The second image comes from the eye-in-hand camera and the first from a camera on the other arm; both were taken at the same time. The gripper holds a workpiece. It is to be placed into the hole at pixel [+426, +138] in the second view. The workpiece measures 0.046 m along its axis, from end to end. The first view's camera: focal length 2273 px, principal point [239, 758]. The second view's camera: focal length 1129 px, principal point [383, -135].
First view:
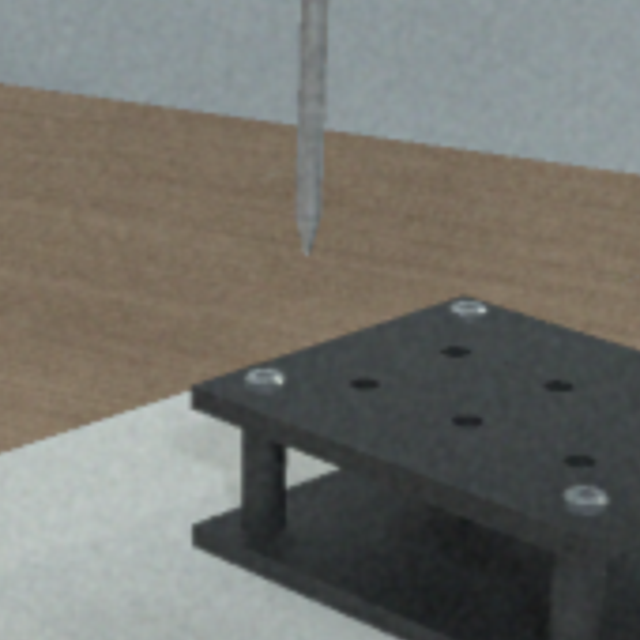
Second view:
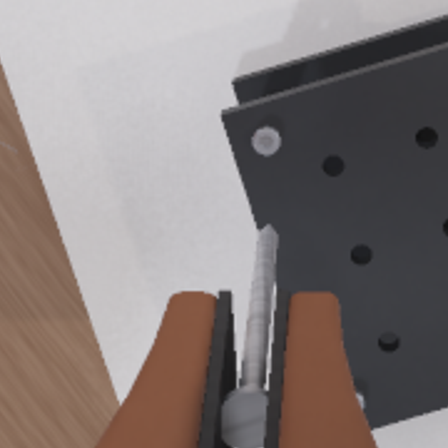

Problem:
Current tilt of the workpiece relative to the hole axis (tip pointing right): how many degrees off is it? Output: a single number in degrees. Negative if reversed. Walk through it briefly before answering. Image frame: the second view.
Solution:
Tip at [268, 225]
30 mm back along its center line: [257, 335]
If it were straight, that would be at [248, 343]
The difference has a component of 8.6 px right
At about 9.3 px/mm, that's 8.6 / 9.3 = 0.9 mm
Its rear end leans asin(0.9 / 30) = 2° that way, so its tip points left
Answer: -2
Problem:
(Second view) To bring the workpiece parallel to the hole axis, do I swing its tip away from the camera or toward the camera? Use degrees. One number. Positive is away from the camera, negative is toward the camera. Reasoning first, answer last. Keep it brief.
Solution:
If it were straight, the workpiece would be seen about 24° from end-on
It's seen about 22° from end-on
Its rear end leans 24 - 22 = 2° toward the camera, so its tip points away from the camera
Answer: -2
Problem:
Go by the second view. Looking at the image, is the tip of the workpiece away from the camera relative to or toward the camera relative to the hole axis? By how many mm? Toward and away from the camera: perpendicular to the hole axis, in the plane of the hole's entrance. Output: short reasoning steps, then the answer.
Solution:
The second view: tip at [268, 225], hole at [426, 138]
The first view: tip at [307, 256], hole at [455, 351]
Let g be the gap along the axis, d the offset away from the second view's camera, and s the offset to the right in the second view
s ≈ -22.3 mm
In the second view it looks 7.3 mm out along the axis: 0.34 g + 0.92 d + 0.18 s = 7.3
In the first view it looks 8.9 mm out along the axis: 0.94 g - 0.28 d + 0.18 s = 8.9
Solving: g = 15.7 mm, d = 6.5 mm
Answer: Away, 6.5 mm
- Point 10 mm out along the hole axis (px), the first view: [460, 262]
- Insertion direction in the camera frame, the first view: [0.00, 0.87, 0.50]
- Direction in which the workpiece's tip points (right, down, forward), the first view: [-0.02, 0.89, 0.46]
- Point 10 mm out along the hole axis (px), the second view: [431, 162]
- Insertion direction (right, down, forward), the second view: [-0.03, -0.11, 0.99]
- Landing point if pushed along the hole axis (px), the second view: [276, 180]
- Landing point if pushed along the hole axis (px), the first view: [304, 404]
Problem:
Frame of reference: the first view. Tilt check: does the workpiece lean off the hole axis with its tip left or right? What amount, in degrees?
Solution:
Left, 1 degree
